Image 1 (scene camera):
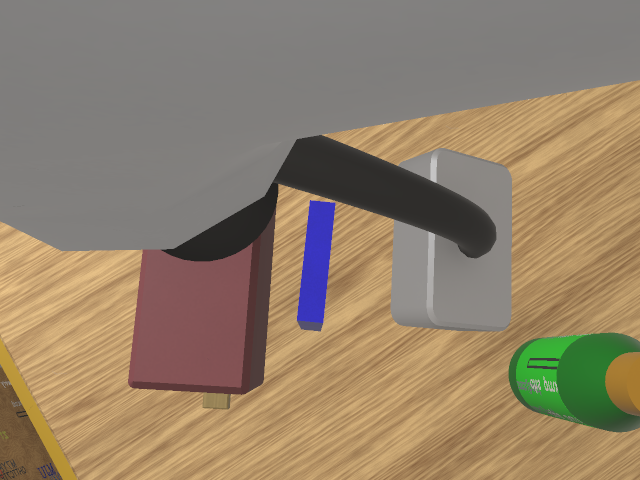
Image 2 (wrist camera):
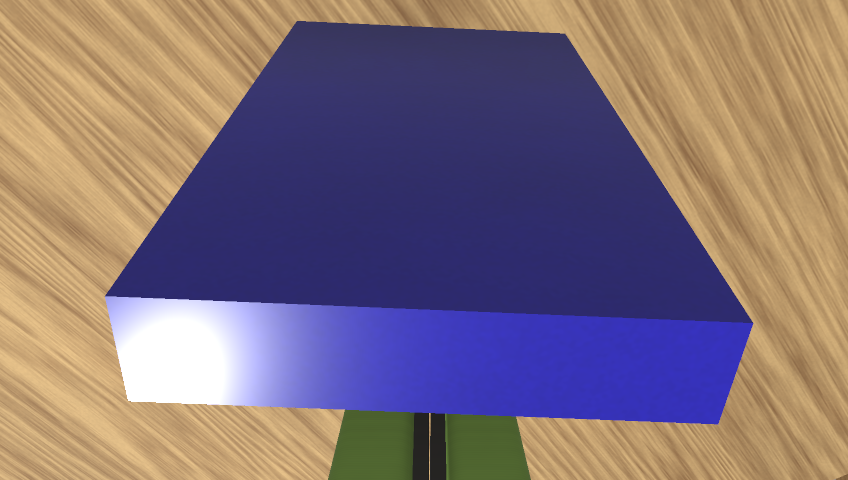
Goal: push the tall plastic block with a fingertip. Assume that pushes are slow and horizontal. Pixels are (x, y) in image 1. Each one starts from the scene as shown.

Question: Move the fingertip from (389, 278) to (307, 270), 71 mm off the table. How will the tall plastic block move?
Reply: It starts to tip over.

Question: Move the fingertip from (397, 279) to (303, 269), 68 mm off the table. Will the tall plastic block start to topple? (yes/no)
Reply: yes
